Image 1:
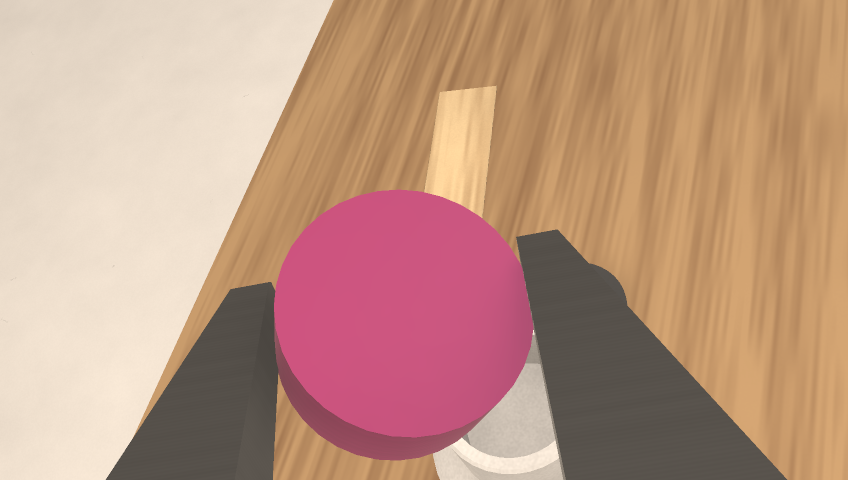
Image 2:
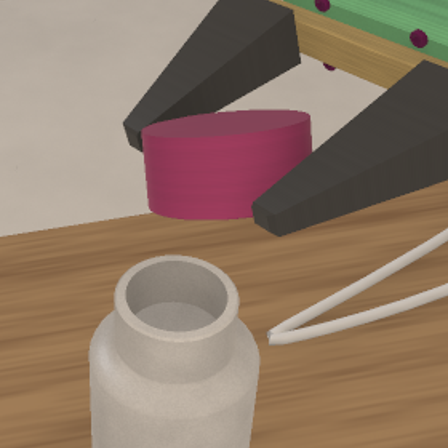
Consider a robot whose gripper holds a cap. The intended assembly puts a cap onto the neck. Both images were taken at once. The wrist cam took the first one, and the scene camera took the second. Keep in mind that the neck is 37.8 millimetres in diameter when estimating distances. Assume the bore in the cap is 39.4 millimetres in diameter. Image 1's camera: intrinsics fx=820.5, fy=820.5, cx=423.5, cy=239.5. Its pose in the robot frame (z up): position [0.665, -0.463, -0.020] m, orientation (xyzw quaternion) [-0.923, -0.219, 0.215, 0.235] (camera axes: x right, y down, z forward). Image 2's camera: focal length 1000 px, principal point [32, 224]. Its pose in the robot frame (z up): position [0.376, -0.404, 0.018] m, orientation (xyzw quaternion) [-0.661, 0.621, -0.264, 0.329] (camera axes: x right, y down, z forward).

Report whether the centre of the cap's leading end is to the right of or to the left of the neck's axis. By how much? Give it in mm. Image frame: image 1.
14.2 mm left
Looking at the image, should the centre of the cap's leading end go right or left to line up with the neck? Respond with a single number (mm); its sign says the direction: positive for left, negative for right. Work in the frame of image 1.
-14.2
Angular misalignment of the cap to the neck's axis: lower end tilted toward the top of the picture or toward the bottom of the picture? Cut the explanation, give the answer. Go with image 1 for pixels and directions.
up
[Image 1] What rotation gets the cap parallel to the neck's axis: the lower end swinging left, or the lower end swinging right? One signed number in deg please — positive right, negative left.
+26
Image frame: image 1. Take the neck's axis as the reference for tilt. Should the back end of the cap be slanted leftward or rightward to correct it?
It should be slanted leftward.
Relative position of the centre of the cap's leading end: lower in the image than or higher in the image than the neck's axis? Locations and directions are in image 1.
lower
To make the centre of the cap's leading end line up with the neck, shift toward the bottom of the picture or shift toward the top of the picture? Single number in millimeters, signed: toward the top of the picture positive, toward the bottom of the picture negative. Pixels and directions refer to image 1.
+6.1
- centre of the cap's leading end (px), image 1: [391, 343]
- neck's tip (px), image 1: [511, 392]
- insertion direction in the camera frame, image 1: [0.29, 0.53, 0.80]
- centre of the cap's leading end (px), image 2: [230, 200]
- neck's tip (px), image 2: [176, 294]
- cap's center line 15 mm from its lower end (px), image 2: [226, 145]
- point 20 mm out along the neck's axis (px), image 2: [178, 245]
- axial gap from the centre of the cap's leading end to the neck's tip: 44.3 mm
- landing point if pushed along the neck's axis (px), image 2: [220, 316]
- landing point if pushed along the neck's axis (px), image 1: [453, 424]
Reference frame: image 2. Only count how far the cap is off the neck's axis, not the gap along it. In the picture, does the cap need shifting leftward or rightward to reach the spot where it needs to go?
It needs shifting leftward.
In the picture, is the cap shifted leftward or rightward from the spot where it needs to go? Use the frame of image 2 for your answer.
It's shifted rightward.
